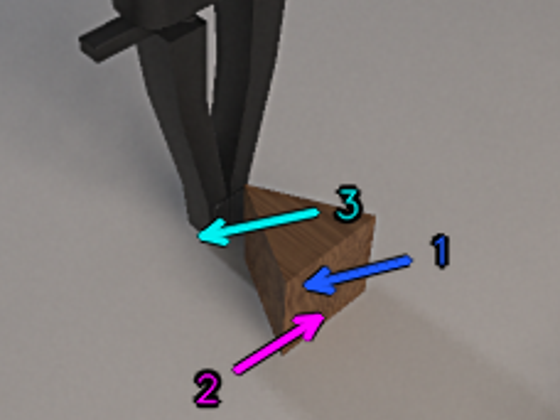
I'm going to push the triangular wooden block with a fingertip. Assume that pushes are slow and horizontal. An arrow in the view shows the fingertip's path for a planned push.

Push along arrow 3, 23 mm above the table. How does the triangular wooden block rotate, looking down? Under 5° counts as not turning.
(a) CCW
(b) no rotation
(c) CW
a
